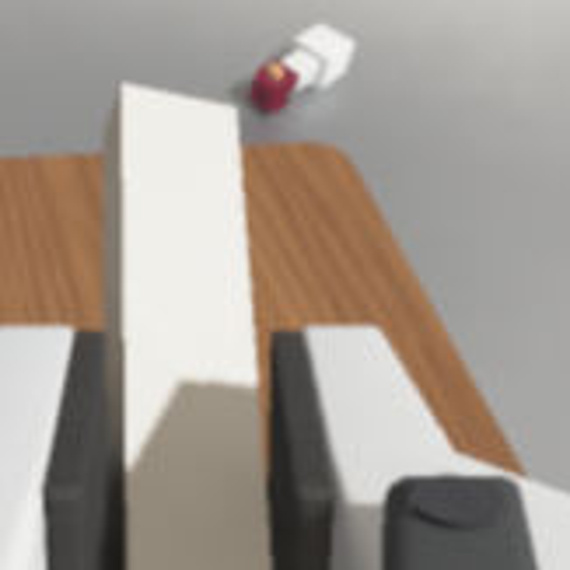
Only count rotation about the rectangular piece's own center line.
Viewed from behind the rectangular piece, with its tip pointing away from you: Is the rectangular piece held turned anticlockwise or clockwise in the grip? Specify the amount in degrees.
clockwise, 19°
